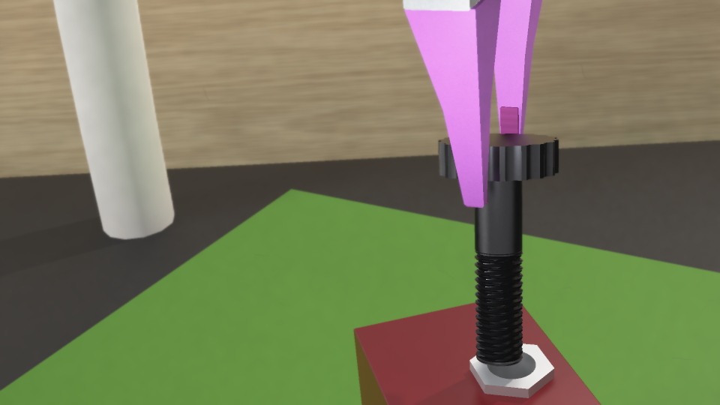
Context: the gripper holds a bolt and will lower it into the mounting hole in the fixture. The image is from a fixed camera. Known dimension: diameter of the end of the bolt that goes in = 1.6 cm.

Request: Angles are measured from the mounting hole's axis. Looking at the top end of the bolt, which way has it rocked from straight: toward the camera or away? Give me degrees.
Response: Away from the camera, 16°

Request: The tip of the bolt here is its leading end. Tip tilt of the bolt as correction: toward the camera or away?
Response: As correction, the tip should be tilted 16° away from the camera.

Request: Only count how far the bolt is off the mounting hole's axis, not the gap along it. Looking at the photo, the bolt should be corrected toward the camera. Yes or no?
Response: No

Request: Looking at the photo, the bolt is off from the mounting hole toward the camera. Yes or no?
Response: Yes

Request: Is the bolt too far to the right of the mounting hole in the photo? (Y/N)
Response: N

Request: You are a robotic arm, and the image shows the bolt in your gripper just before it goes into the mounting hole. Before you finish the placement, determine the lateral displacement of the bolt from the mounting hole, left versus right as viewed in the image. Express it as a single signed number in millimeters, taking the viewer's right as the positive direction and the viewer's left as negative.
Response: -4.0 mm
